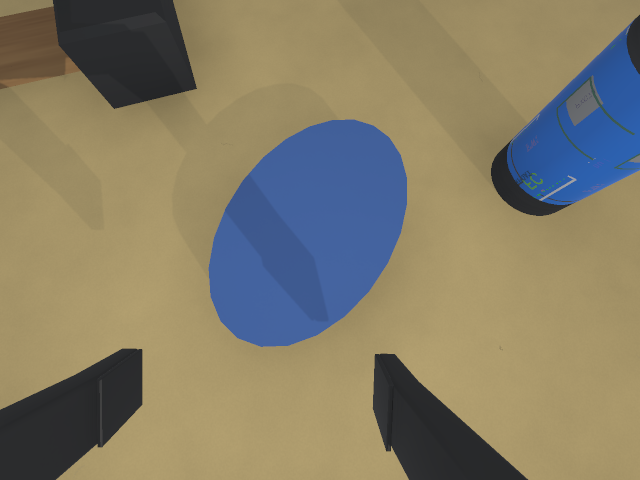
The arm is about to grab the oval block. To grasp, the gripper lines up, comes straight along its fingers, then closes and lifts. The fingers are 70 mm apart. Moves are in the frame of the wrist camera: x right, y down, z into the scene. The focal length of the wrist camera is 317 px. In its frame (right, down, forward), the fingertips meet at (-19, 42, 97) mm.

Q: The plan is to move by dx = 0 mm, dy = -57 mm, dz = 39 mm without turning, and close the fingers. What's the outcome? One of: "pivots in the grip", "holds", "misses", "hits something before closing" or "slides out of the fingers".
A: hits something before closing

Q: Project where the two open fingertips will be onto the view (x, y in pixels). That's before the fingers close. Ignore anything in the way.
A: (193, 202) and (357, 207)

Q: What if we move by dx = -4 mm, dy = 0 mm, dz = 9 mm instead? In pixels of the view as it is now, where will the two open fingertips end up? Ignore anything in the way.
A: (146, 365) and (358, 369)

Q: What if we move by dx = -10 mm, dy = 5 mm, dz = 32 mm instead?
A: (161, 355) and (334, 358)

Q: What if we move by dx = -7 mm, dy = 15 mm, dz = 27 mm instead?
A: (164, 384) and (344, 387)
